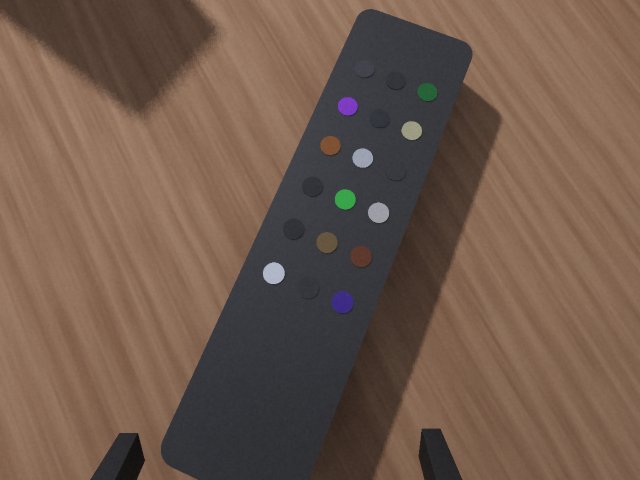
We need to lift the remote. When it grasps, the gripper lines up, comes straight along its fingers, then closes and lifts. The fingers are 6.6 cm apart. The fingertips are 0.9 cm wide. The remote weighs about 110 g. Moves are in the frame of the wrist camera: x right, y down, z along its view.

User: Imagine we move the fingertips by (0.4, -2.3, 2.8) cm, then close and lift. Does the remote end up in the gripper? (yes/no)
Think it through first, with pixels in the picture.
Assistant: Open fingertips: (193, 324) and (410, 321)
Their height above the table: 2.3 cm
Way in: clear.
Between the pads: nothing. They close 0.3 cm short of it.
Answer: no

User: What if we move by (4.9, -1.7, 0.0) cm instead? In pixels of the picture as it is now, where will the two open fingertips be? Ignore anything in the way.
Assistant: (348, 374) and (627, 370)

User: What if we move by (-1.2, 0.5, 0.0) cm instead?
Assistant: (89, 467) and (367, 463)
